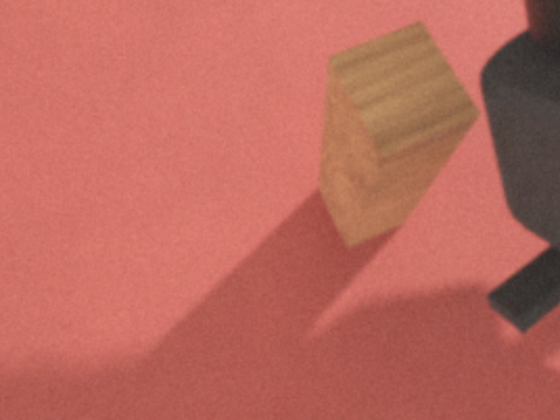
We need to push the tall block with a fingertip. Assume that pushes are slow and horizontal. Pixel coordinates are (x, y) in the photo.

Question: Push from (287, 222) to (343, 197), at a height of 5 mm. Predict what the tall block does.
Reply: It slides, and turns clockwise by about 25° (seen from above).
